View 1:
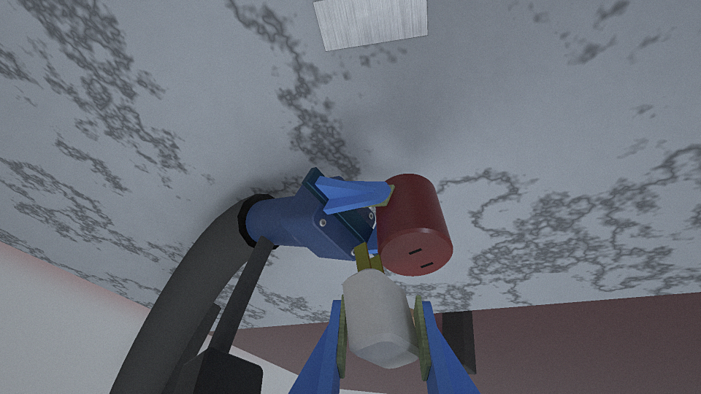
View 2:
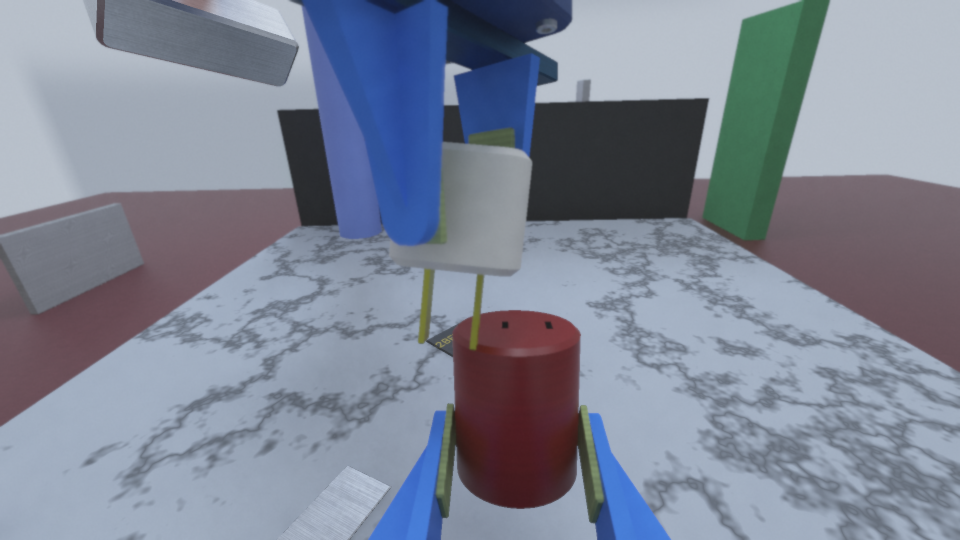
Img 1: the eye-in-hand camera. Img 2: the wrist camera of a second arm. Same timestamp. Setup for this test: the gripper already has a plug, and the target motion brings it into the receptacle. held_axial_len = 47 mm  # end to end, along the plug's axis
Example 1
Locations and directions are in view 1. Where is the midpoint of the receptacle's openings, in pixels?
(421, 258)
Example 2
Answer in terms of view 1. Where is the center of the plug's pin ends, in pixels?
(367, 251)
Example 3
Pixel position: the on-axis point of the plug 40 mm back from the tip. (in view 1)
(384, 335)
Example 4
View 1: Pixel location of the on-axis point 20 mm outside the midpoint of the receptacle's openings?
(428, 294)
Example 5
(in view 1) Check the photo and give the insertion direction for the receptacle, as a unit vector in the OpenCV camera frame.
[0.03, -0.64, 0.77]
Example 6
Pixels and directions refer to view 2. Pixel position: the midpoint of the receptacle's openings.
(526, 325)
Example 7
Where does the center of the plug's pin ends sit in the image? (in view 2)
(448, 344)
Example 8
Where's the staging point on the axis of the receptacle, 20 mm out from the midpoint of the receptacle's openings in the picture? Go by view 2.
(526, 257)
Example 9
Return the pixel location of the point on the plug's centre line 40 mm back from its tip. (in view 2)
(463, 182)
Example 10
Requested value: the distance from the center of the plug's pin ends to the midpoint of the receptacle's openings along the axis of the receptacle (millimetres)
1.2 mm
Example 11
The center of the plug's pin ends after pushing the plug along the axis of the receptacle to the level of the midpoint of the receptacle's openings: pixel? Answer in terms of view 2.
(448, 348)
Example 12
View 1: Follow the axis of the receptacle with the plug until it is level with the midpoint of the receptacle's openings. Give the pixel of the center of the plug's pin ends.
(367, 249)
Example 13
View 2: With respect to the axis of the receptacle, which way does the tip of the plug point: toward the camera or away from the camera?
toward
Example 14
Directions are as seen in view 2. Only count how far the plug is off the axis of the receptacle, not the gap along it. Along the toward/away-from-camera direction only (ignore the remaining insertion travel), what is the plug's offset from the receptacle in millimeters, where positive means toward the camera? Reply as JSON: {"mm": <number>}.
{"mm": 17.6}
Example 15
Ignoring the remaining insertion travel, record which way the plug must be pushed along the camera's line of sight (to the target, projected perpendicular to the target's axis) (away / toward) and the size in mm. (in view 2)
Away, 17.6 mm
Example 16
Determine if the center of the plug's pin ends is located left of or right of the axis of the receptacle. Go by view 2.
left
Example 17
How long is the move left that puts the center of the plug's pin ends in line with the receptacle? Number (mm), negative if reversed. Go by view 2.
-21.2
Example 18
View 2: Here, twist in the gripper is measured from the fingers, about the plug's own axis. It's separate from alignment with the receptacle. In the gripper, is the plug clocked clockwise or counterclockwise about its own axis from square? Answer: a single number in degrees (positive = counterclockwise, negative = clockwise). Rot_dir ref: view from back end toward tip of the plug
+30.8
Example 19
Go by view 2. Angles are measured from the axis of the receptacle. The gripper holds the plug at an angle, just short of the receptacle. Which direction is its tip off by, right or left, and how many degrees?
Left, 6.7 degrees
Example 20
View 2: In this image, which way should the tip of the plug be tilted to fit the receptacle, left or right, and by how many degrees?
Right, 6.7 degrees
